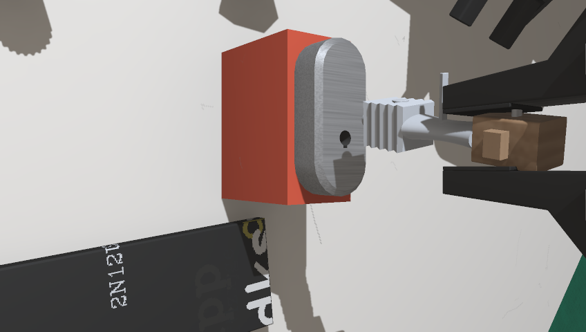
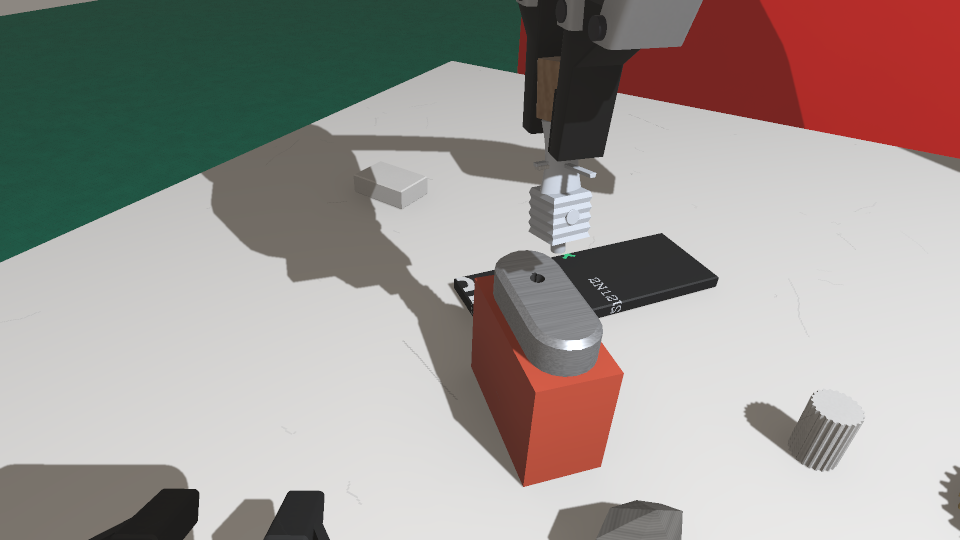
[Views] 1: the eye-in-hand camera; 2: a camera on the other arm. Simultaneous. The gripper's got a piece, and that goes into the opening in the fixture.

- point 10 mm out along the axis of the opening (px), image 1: x=369, y=136
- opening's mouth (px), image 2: x=537, y=278
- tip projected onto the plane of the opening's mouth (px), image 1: x=337, y=122
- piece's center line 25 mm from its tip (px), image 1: x=443, y=129

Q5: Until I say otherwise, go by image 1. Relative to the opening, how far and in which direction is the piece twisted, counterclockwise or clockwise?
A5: It's twisted 10° counterclockwise.

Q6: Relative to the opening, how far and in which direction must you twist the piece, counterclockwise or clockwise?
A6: Twist it 10° clockwise.
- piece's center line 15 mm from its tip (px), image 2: x=560, y=199
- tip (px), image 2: x=557, y=250

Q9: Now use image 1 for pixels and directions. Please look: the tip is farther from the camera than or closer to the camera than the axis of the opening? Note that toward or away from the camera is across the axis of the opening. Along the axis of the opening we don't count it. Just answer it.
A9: closer
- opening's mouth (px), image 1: x=345, y=138
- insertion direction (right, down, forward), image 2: [-0.03, 0.82, 0.57]
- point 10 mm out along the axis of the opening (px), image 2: x=540, y=249
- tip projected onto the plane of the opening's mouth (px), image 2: x=553, y=285
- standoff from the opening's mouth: 11.9 mm
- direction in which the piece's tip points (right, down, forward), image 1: [-0.59, -0.17, 0.79]

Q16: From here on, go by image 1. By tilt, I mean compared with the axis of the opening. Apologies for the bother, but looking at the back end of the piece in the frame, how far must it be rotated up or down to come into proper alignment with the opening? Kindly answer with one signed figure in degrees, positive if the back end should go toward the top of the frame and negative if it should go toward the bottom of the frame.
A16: +10°

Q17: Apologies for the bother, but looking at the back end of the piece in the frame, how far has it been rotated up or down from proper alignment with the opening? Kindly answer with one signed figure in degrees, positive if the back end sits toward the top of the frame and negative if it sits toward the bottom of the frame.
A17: -10°
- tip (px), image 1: x=366, y=119

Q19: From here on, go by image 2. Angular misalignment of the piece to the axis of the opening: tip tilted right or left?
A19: right
